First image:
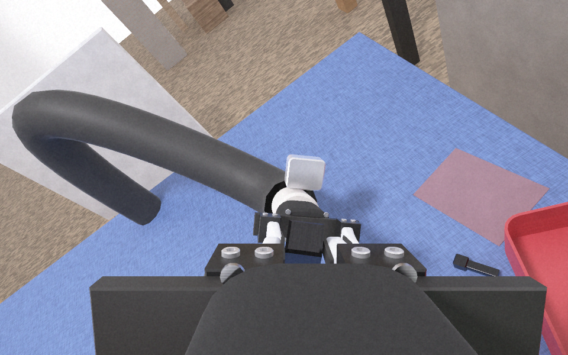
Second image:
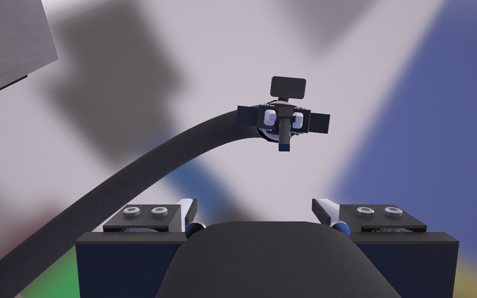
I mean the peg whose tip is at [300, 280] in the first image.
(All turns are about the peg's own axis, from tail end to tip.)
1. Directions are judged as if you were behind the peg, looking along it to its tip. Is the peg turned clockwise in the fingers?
Yes
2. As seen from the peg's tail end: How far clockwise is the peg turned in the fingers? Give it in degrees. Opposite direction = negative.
8
